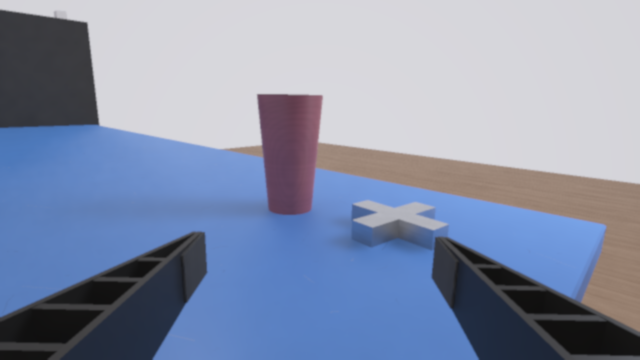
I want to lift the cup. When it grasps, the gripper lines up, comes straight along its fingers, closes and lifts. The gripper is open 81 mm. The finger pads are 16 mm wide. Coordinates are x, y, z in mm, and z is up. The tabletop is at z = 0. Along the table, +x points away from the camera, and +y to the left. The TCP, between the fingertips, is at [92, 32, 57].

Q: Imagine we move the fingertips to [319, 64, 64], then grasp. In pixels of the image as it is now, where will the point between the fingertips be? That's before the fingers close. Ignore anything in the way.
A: [287, 148]

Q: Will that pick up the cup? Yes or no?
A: Yes

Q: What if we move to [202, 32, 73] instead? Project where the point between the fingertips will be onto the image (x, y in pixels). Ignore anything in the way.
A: [320, 158]

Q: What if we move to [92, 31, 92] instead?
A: [324, 158]

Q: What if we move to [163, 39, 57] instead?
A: [307, 199]

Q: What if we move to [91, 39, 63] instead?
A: [299, 238]
